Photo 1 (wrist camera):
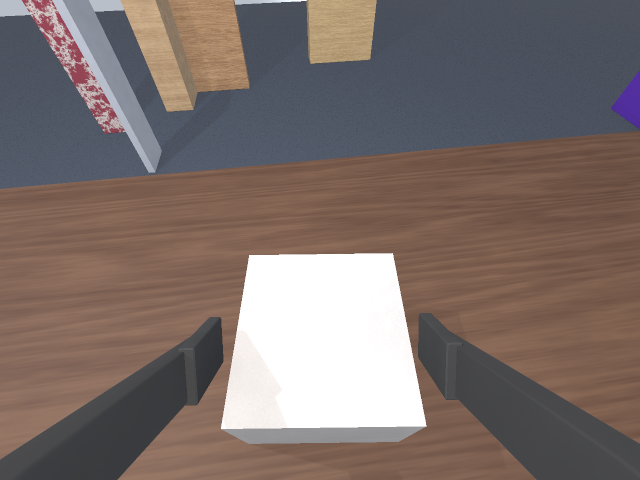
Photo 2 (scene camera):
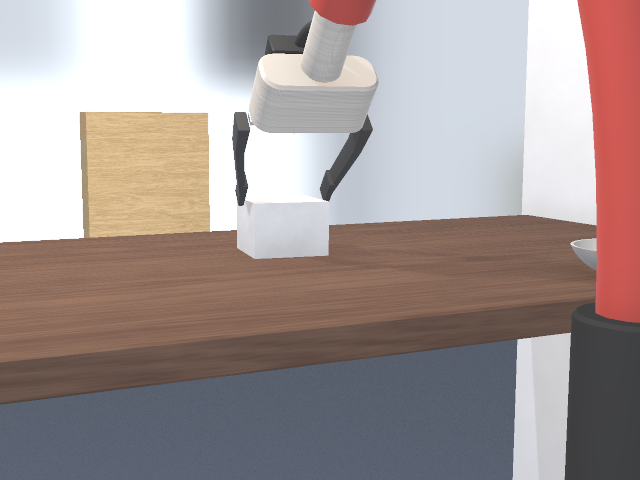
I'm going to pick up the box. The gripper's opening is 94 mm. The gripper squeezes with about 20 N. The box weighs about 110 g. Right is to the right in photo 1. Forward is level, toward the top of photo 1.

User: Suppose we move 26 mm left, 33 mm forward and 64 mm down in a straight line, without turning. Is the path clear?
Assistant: No
